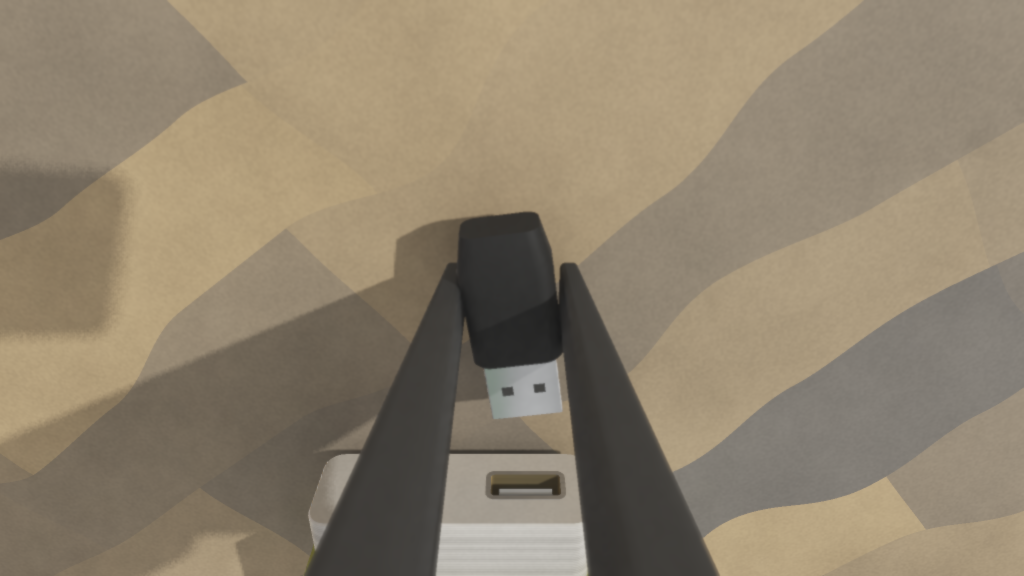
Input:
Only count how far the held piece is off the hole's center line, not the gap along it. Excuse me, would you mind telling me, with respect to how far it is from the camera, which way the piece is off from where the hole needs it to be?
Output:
Too far from the camera
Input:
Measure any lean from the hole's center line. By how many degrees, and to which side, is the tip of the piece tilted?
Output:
8° to the right
